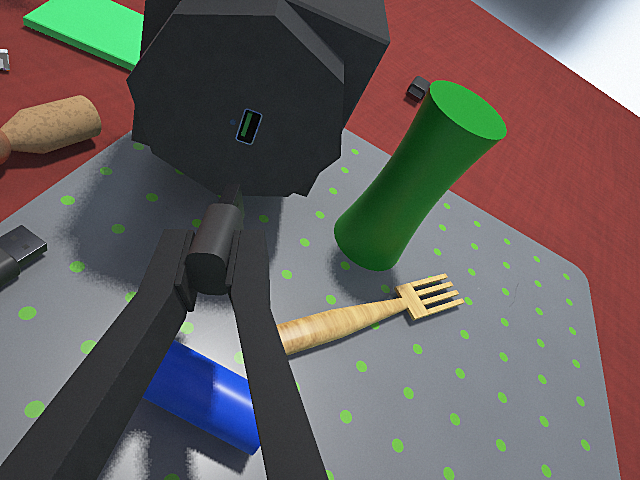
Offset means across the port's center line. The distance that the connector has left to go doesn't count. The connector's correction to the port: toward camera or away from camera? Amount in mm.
Toward camera, 8.6 mm.
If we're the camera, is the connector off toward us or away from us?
away from us
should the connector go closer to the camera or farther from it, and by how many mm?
closer to the camera, 8.6 mm
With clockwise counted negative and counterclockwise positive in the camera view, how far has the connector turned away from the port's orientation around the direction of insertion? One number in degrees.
+23°
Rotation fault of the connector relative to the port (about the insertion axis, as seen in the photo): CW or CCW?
CCW
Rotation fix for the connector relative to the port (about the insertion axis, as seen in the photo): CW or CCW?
CW
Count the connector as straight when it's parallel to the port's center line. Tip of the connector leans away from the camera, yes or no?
Yes
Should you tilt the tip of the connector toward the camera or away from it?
toward
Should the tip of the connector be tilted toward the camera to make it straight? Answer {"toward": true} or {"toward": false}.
{"toward": true}
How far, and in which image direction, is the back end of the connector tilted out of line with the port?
4° to the left
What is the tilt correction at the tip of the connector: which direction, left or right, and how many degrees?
Left, 4°
